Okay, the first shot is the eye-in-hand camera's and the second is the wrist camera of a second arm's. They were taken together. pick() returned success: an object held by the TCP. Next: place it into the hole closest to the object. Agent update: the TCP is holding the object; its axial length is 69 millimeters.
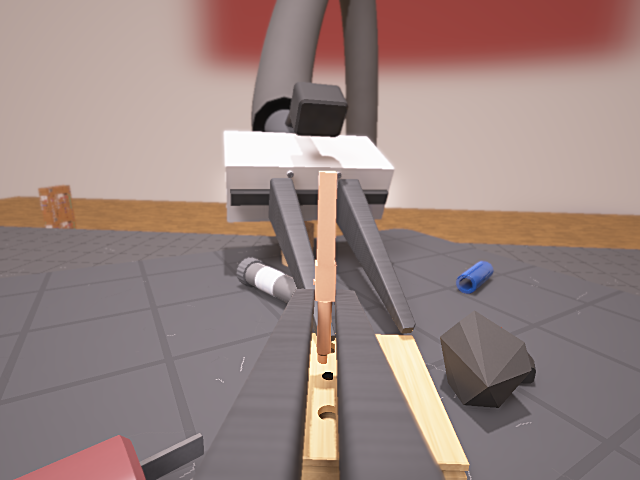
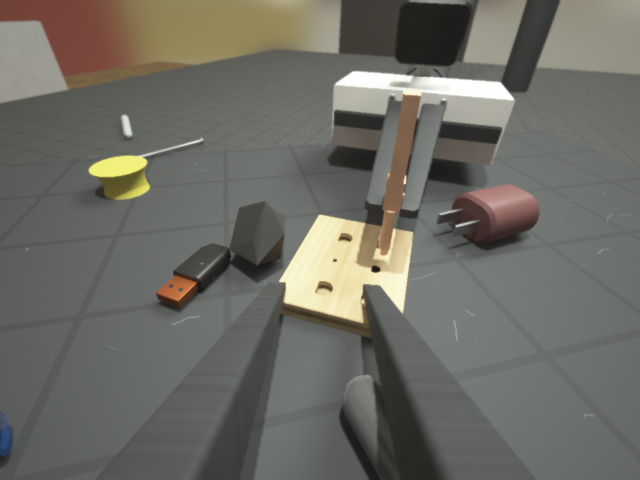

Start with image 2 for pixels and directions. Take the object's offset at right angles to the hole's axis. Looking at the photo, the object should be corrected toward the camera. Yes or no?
Yes
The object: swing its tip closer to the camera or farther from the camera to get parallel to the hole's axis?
Closer
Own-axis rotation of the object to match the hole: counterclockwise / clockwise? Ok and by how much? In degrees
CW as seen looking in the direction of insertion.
Can't tell exactly from this view: probably between 31° clockwise and 0°. A closer look or another angle would help.
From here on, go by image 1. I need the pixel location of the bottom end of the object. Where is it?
[323, 360]
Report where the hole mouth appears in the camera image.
[328, 375]
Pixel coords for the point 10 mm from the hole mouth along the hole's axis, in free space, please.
[329, 352]
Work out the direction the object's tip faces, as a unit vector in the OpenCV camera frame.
[-0.02, 0.98, 0.22]
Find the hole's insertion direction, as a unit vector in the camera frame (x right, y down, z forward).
[-0.02, 0.97, 0.26]
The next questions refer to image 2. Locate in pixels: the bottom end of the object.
[383, 252]
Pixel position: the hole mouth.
[375, 269]
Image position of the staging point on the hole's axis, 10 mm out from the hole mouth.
[377, 252]
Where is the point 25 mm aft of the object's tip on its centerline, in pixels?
[391, 206]
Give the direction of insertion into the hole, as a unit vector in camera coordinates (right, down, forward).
[-0.02, 0.80, 0.59]
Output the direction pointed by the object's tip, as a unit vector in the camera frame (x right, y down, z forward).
[-0.01, 0.78, 0.62]
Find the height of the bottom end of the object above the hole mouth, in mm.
8
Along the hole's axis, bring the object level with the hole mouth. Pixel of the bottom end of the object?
[380, 266]
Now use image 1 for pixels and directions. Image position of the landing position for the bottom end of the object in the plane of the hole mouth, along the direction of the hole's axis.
[322, 380]
